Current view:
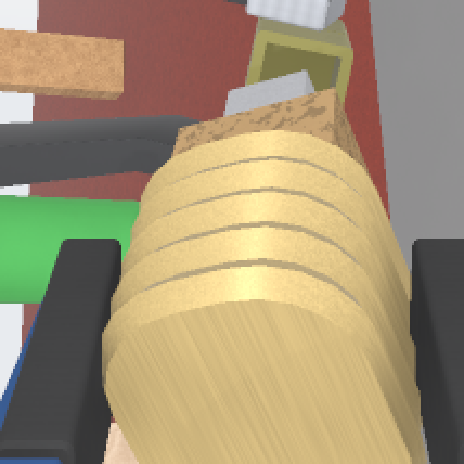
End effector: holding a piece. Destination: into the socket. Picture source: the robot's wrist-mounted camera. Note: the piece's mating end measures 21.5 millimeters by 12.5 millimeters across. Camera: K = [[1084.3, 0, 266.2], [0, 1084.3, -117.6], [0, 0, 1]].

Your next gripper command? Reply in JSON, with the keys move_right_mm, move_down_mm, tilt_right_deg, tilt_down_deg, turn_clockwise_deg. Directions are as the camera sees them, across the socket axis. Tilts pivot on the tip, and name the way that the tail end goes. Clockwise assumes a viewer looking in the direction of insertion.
{"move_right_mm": 0.0, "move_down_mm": 0.0, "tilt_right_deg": 4, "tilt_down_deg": -20, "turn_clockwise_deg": 31}

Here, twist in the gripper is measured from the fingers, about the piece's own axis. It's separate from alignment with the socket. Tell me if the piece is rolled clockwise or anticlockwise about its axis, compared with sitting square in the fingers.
Anticlockwise

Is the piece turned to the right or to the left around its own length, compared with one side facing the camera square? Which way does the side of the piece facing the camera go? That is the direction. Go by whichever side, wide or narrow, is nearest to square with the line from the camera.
Left

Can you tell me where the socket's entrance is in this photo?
(291, 113)

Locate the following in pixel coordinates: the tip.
(291, 133)

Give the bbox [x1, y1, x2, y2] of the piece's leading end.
[232, 69, 349, 193]

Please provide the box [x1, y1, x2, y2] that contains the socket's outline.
[240, 42, 341, 184]

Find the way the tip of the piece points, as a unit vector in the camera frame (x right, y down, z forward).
[0.08, -0.38, 0.92]

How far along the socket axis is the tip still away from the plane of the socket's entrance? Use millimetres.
Unclear when looking along the axis: roughly 0 to 19 mm. A look from the side would help.

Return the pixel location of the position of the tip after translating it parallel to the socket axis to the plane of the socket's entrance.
(291, 113)

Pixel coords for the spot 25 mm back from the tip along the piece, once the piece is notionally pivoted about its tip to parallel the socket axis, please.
(293, 184)
